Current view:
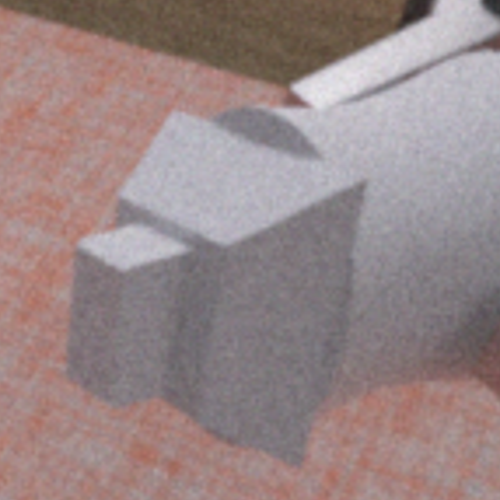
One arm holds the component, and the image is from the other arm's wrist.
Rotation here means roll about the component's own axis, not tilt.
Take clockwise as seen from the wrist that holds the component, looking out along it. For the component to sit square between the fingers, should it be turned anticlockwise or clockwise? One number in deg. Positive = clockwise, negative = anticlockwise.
-18.5
